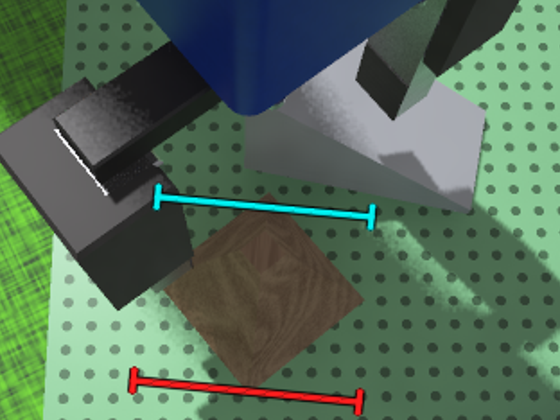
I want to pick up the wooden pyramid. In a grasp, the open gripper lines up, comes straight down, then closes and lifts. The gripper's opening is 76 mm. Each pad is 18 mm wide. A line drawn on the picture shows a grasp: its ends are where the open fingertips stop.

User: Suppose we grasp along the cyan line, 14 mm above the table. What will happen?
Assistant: It slips out of the fingers as they lift.
